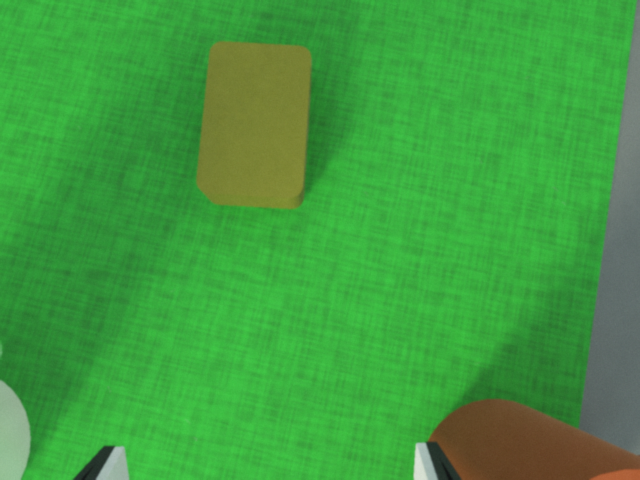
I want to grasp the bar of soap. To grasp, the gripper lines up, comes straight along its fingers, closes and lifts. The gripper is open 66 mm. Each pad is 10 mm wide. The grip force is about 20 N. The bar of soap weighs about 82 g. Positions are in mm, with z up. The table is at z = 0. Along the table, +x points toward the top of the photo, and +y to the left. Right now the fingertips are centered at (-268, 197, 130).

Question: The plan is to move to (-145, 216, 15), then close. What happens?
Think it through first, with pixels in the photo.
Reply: Open fingertips: (195, 139) and (321, 139)
Their height above the table: 15 mm
Way in: clear.
The fingers overlap it by 12 mm from their tips.
Width at the pads: 52 mm
Once gripped, the pads press on it head-on.
Weight: about 82 g
Center of mass: (258, 127)
The pads can hold that.
Answer: It's held firmly, and lifts cleanly.
